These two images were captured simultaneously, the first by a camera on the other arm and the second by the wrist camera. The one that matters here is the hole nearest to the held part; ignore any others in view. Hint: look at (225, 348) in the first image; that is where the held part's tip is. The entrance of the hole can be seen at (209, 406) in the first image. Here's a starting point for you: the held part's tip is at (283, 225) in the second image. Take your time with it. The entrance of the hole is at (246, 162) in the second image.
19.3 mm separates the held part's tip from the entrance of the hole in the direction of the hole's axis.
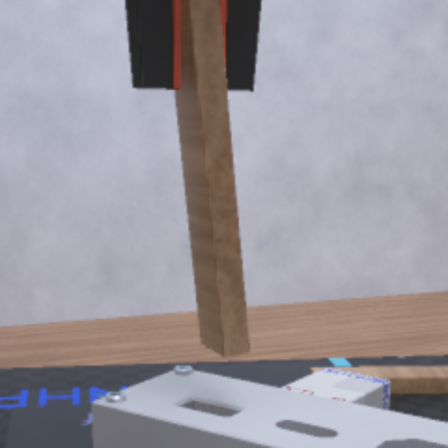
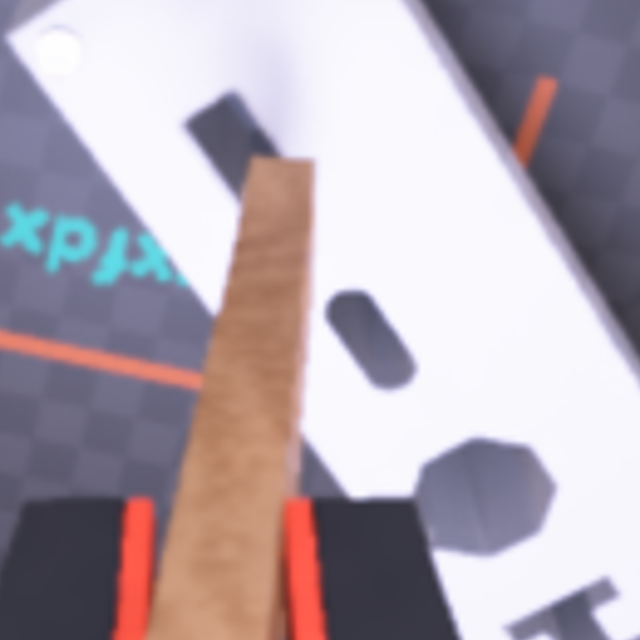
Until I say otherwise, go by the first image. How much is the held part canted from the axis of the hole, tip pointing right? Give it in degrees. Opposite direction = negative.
+6
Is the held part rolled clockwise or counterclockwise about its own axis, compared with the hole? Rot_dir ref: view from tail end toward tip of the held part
clockwise
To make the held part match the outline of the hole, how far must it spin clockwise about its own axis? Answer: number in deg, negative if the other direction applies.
-33
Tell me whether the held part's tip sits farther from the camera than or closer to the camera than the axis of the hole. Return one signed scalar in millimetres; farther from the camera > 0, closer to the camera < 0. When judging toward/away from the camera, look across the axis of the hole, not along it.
+1
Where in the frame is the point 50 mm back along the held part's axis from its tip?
(209, 188)
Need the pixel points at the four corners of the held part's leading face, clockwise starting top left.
(202, 344), (225, 340), (249, 352), (225, 357)
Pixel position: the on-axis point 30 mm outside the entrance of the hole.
(210, 315)
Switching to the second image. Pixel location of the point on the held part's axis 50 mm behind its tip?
(257, 404)
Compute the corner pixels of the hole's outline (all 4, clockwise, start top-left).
(180, 125), (235, 90), (309, 199), (256, 231)
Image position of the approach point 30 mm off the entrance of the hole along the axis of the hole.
(250, 251)
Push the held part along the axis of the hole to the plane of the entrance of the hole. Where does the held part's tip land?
(278, 170)
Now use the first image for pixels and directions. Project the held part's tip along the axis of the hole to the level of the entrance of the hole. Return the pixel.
(224, 406)
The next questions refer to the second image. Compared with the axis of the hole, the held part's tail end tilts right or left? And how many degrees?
left, 6°
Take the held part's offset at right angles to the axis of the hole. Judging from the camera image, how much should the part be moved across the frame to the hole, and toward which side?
5 mm toward the left
